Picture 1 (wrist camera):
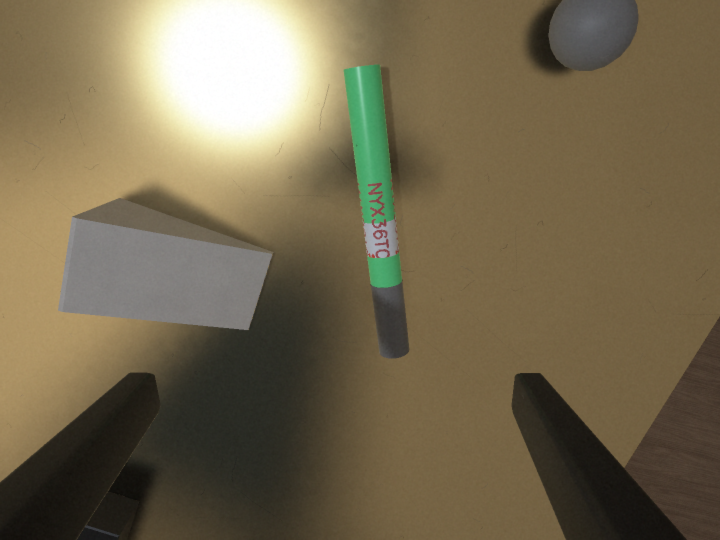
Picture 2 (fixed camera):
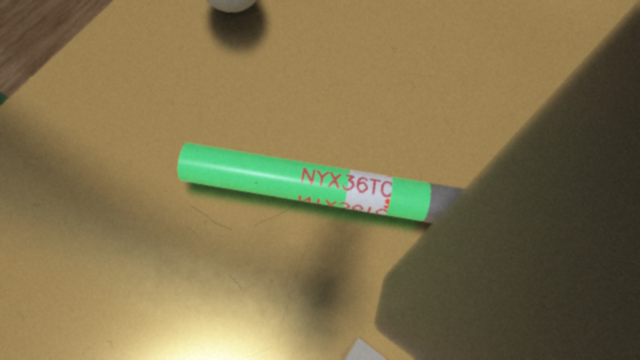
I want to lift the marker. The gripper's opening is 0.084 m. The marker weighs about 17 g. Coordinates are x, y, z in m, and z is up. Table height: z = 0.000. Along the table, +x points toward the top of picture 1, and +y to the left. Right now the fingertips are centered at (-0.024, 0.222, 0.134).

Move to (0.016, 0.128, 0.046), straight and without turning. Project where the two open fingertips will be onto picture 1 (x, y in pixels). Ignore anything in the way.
(489, 166) and (715, 163)

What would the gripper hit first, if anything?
Nothing

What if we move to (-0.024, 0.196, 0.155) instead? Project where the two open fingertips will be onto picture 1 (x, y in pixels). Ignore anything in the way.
(245, 459) and (689, 462)

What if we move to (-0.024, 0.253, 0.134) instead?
(33, 388) and (383, 388)

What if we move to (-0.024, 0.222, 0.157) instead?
(104, 463) and (548, 466)

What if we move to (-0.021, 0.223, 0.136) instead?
(151, 384) and (516, 384)

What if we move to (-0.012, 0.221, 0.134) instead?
(154, 345) and (524, 344)

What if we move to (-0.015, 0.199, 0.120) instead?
(265, 330) and (596, 329)

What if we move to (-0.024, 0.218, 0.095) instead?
(225, 318) and (493, 317)

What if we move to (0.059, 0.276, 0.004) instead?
(137, 54) and (327, 50)
